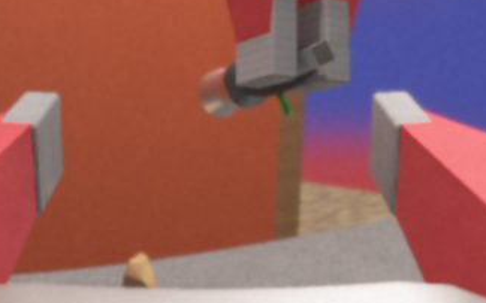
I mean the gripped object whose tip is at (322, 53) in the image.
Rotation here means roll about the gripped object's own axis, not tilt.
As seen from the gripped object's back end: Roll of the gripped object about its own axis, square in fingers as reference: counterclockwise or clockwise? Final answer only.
Clockwise
